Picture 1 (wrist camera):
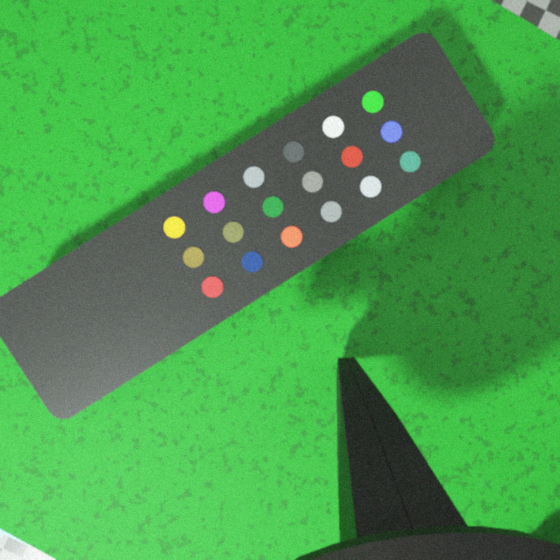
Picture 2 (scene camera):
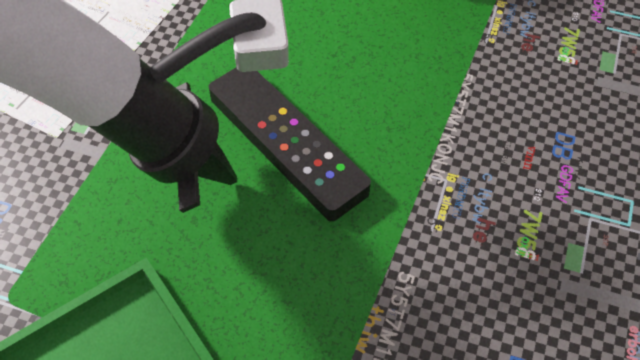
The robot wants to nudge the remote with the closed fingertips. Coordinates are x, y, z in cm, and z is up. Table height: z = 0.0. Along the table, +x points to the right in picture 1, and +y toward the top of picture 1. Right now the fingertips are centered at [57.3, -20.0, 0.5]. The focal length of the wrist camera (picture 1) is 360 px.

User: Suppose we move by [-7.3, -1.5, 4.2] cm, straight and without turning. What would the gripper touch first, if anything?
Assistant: Nothing

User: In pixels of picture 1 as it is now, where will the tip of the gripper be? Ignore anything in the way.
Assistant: [99, 460]
